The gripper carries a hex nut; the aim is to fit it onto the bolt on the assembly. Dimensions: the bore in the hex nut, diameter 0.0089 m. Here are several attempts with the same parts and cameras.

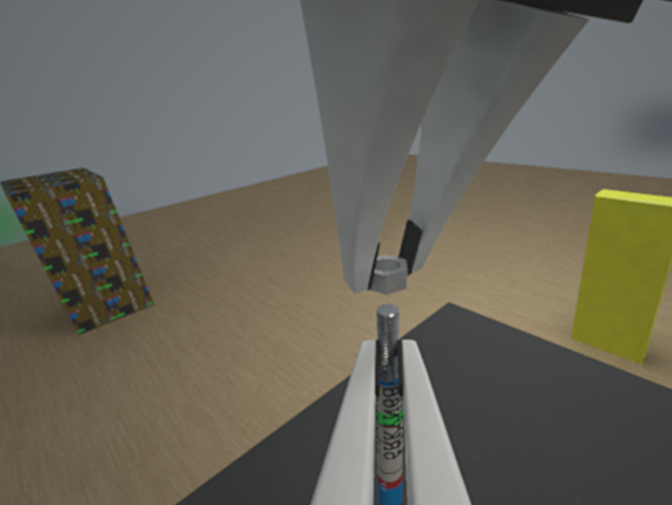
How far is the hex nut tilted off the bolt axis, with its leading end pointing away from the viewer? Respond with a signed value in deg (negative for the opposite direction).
0
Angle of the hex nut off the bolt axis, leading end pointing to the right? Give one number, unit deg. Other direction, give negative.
0
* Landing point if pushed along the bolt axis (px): x=386, y=311

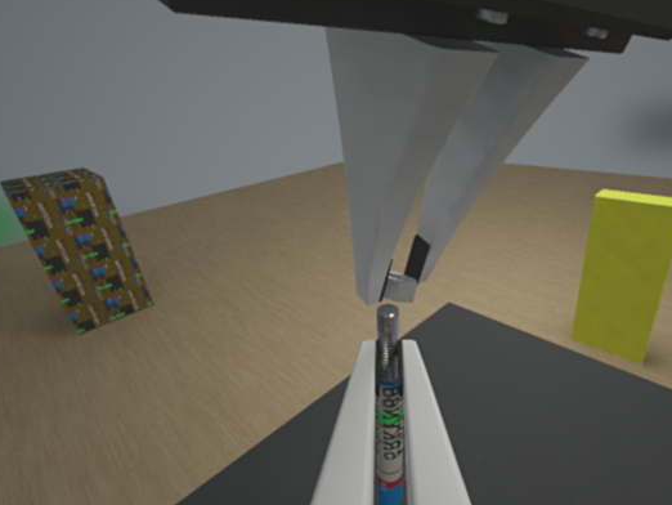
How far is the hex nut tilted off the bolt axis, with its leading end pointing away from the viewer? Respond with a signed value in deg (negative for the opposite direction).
-17
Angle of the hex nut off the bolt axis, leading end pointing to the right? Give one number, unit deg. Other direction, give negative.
-14
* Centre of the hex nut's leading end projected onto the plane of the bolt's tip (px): x=392, y=307

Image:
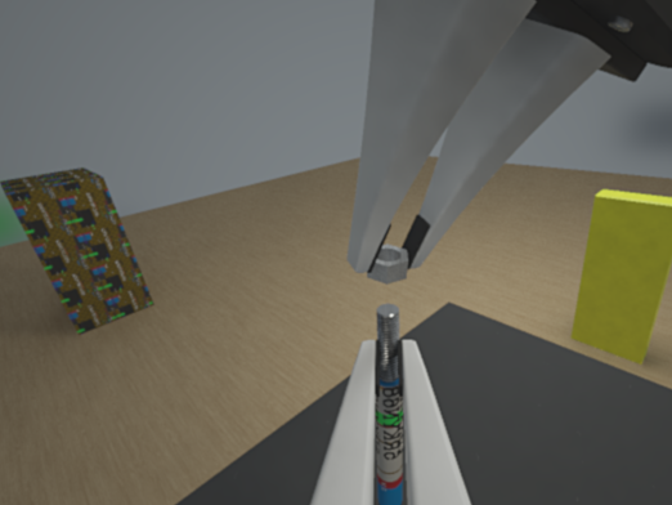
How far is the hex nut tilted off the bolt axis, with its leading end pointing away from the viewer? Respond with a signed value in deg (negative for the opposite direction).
+4
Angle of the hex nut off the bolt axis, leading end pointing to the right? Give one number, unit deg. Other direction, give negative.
-3
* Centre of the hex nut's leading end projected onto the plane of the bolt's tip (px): x=387, y=304

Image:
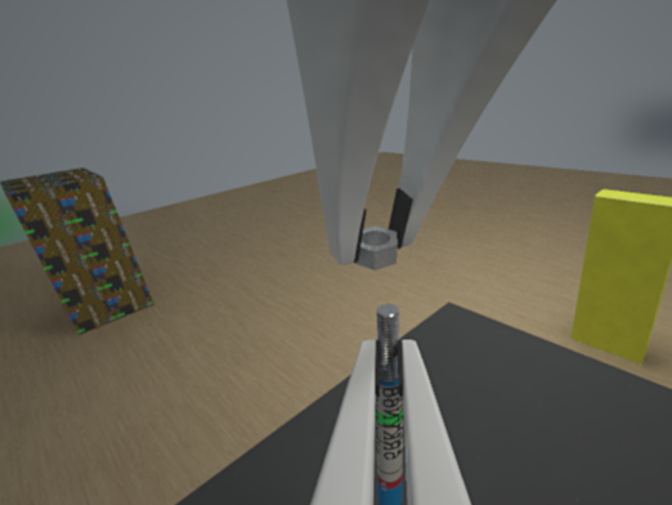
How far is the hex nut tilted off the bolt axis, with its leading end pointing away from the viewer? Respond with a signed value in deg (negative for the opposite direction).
+9
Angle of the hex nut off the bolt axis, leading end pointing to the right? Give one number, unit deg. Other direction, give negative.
-1
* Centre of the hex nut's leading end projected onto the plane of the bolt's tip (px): x=376, y=314

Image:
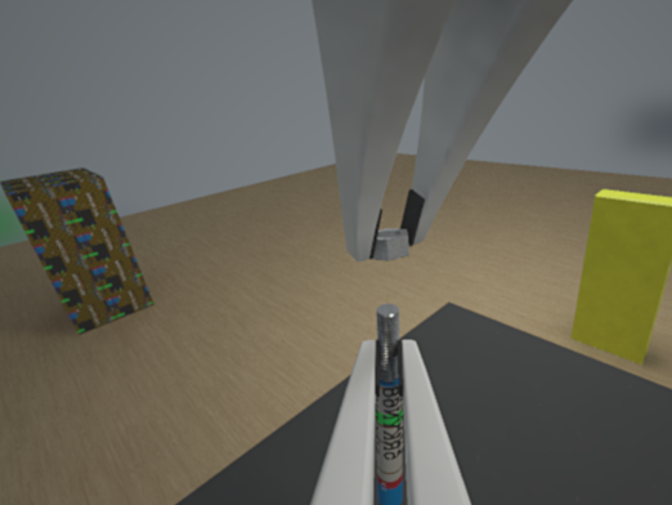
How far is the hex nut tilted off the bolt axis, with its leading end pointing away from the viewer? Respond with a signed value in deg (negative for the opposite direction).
-8
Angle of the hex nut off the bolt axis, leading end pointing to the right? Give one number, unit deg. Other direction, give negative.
+5
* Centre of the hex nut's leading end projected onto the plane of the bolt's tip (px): x=389, y=305

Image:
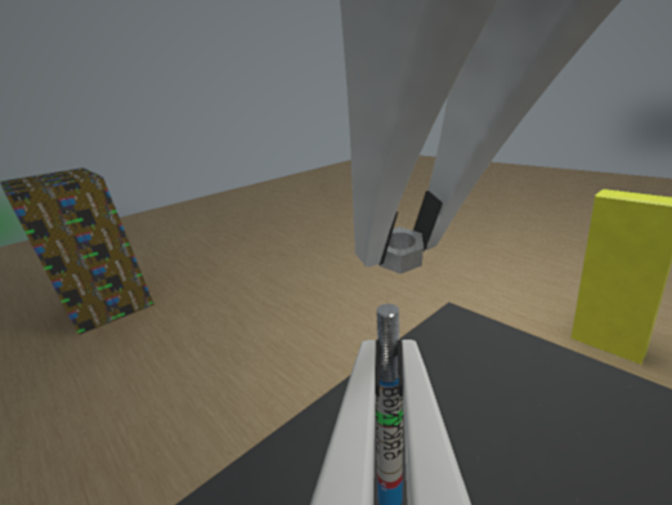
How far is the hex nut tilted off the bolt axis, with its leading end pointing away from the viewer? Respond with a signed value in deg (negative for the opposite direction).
+12
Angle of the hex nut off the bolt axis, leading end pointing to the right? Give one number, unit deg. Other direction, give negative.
-1
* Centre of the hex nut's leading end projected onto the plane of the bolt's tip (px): x=399, y=317

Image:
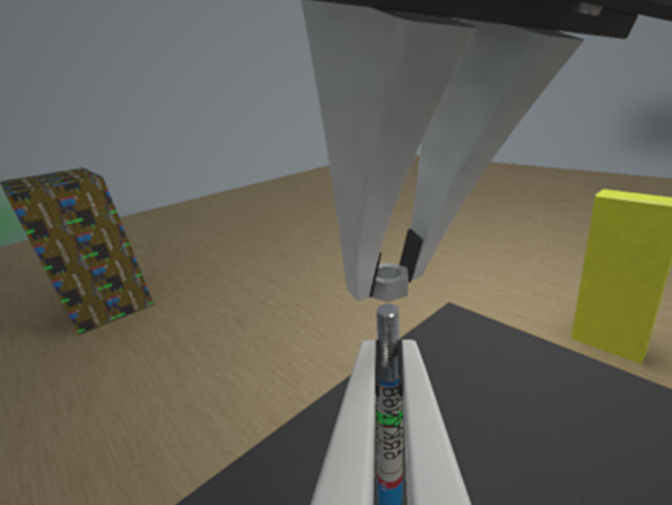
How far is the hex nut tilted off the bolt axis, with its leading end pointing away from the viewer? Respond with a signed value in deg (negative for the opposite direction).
0
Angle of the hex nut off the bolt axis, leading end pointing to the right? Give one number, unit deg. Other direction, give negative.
0
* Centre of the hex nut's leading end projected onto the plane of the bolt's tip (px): x=387, y=309

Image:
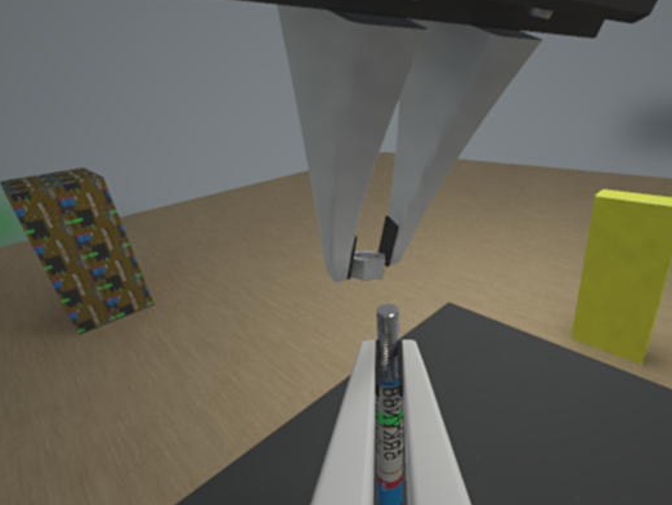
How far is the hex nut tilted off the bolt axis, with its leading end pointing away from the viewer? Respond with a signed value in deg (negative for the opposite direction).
-11
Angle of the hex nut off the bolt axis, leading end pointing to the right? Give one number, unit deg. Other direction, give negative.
-4
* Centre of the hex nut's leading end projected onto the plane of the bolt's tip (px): x=366, y=297
